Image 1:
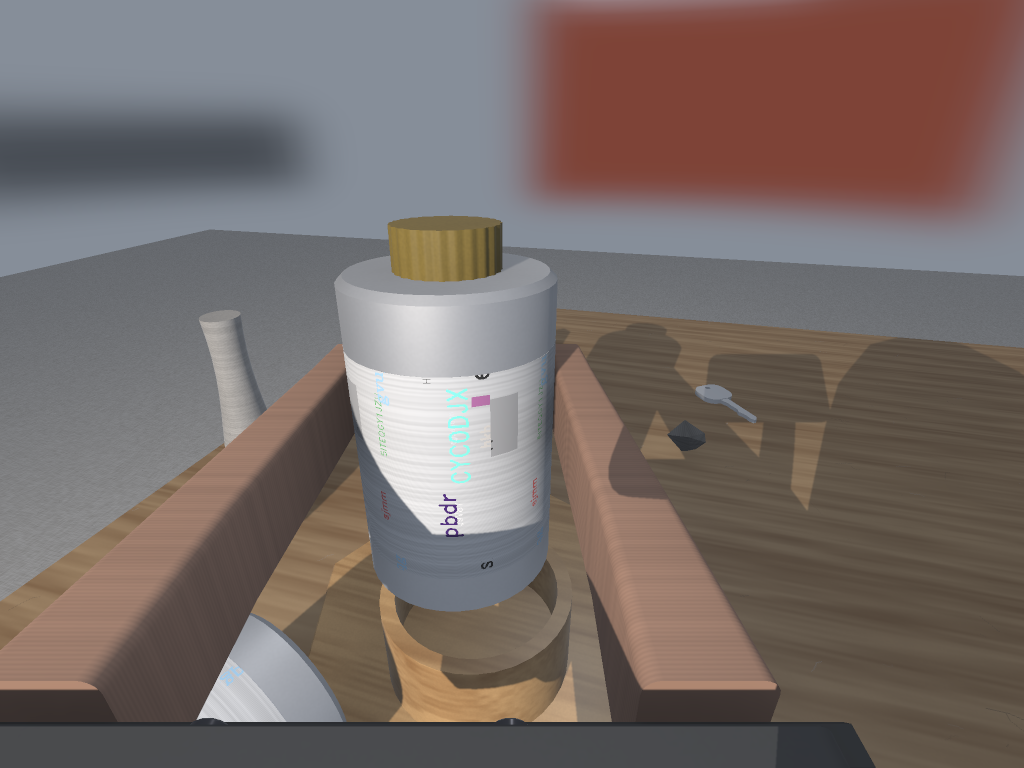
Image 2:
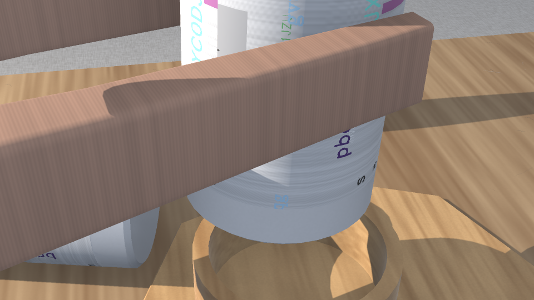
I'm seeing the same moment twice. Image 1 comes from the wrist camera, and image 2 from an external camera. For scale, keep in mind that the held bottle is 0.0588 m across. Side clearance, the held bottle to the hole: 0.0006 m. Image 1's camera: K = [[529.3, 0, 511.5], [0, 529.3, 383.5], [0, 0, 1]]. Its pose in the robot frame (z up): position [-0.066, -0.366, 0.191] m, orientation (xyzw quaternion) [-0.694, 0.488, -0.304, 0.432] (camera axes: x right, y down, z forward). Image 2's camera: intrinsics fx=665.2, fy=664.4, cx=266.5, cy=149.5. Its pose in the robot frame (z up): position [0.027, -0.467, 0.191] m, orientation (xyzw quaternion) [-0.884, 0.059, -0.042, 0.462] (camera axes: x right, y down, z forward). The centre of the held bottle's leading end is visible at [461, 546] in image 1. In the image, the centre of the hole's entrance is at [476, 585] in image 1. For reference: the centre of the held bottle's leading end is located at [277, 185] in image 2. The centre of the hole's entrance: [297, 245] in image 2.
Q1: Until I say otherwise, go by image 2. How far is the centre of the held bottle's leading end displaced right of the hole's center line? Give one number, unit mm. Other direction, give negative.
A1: -7

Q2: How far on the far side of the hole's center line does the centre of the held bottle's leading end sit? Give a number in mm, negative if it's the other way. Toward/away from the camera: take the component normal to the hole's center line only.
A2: 0

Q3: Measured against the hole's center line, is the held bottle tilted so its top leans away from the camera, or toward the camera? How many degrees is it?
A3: away, 1 degree

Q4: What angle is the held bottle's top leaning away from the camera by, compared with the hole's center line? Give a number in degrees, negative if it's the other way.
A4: +1
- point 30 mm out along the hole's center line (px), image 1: [474, 523]
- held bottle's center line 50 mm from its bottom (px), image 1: [455, 416]
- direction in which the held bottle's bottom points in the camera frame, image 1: [0.00, 0.91, 0.41]
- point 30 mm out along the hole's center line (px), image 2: [302, 174]
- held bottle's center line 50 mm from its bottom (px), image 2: [288, 40]
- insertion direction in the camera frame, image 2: [-0.02, 0.82, 0.57]
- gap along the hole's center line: 25 mm
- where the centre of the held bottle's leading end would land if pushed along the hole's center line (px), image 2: [275, 244]
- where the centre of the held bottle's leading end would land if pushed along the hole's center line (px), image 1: [464, 599]

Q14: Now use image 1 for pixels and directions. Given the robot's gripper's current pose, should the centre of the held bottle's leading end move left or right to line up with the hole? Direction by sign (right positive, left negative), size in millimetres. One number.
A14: +5

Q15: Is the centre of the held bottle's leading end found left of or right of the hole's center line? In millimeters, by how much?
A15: left, 5 mm

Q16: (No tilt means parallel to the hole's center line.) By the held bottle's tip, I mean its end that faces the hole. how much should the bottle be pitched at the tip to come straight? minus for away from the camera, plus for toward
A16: -2°

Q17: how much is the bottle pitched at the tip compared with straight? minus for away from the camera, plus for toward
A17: +2°
